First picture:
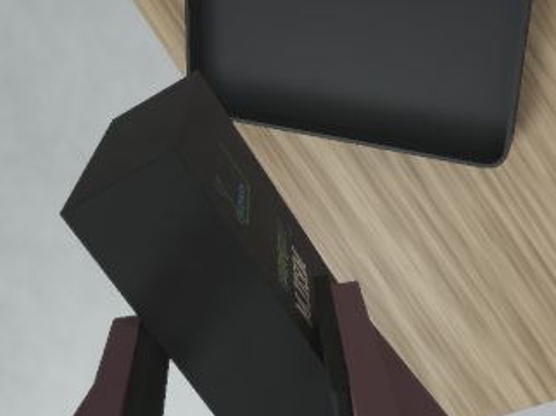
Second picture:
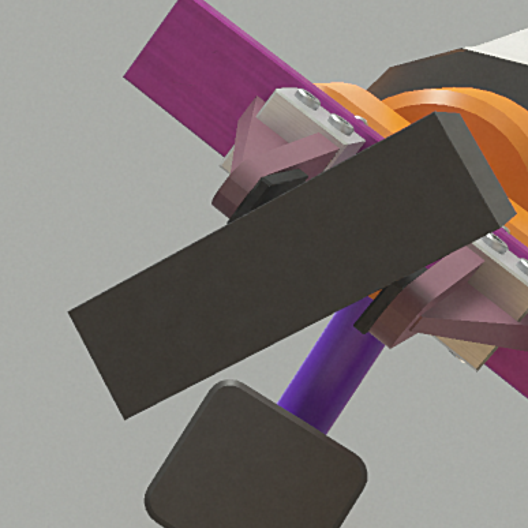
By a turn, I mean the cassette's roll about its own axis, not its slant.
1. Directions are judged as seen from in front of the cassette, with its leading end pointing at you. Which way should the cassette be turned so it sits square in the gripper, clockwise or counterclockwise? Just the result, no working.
counterclockwise
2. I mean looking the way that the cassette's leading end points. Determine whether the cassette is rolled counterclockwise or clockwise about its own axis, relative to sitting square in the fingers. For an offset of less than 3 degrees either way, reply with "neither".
counterclockwise
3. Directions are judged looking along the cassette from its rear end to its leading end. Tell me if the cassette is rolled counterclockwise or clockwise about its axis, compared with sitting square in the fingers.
counterclockwise
